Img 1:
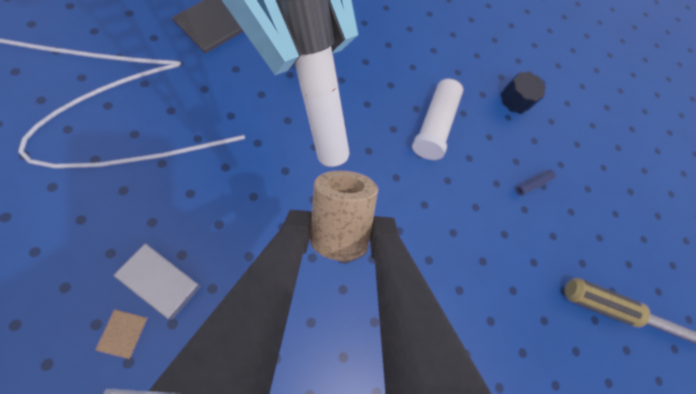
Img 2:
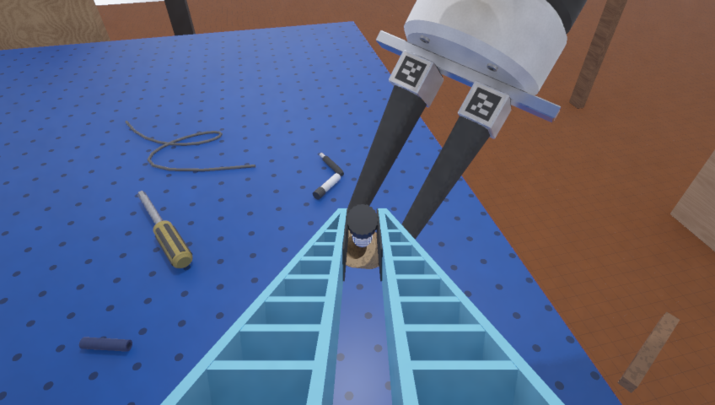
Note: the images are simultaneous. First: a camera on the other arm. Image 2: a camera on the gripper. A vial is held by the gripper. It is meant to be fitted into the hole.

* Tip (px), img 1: (334, 157)
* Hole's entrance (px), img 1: (346, 184)
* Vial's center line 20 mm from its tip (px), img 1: (321, 94)
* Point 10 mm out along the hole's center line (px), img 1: (349, 155)
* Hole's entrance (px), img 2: (355, 246)
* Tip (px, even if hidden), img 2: (362, 237)
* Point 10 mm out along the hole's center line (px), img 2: (348, 245)
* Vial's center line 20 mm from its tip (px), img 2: (362, 230)
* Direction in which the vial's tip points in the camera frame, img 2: [0.00, 0.23, 0.97]
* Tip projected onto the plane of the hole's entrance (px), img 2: (370, 239)
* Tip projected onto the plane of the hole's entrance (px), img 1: (330, 192)

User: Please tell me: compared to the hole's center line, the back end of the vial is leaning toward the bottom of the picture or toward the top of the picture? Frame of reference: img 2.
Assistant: Up

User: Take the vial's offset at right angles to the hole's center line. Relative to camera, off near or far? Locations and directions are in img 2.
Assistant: Near

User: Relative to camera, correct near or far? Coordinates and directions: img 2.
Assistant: Far

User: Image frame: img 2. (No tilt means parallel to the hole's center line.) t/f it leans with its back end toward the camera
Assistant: true

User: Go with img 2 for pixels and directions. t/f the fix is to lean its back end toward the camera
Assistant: false
